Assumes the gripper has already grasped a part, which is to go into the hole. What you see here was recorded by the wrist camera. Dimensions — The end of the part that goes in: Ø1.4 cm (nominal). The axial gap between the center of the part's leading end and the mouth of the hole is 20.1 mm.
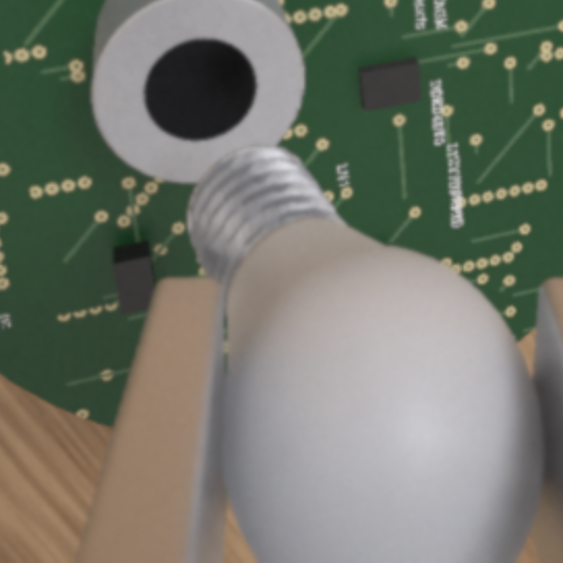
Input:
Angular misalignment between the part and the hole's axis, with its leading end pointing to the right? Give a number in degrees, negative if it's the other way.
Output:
-12
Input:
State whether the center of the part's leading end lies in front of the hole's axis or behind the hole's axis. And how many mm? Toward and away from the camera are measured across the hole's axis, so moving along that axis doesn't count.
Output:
behind, 2.4 mm
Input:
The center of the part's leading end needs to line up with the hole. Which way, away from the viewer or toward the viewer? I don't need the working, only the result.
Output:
toward
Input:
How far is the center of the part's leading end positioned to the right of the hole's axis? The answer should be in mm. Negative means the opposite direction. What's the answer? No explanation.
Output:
2.8
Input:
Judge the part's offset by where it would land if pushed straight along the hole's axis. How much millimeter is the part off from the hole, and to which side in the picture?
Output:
2.8 mm to the right
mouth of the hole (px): [201, 90]
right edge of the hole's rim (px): [256, 77]
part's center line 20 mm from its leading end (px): [326, 335]
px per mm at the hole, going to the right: 8.0
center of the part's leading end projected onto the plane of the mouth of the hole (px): [225, 102]
